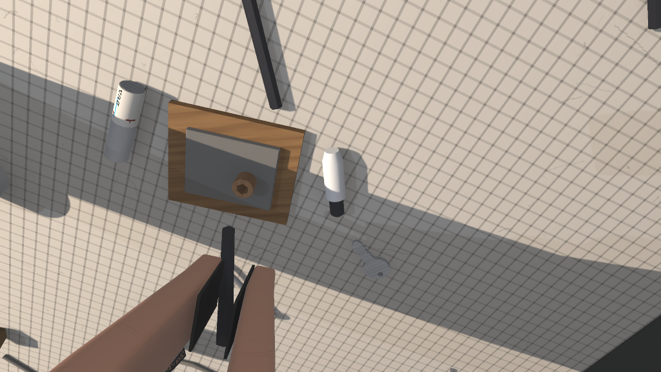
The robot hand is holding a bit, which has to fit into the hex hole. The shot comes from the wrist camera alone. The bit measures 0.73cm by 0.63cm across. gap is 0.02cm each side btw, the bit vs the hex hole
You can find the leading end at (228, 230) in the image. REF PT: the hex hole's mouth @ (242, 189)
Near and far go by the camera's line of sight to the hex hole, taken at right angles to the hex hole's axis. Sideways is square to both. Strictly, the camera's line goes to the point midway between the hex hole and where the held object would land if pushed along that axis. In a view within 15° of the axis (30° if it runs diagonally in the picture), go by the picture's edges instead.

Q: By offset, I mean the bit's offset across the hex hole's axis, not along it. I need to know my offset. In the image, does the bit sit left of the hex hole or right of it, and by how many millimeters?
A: Right of it, 3 mm

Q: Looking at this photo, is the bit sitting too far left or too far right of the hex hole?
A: It's sitting too far right.

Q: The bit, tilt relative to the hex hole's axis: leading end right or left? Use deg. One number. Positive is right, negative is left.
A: -14

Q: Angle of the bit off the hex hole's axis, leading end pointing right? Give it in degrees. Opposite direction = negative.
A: -14
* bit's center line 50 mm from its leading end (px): (225, 307)
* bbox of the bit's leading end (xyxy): [222, 225, 233, 234]
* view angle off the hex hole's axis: 36 deg
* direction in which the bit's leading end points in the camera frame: [-0.17, -0.57, 0.80]
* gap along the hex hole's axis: 0.039 m
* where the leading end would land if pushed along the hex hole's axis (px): (246, 190)
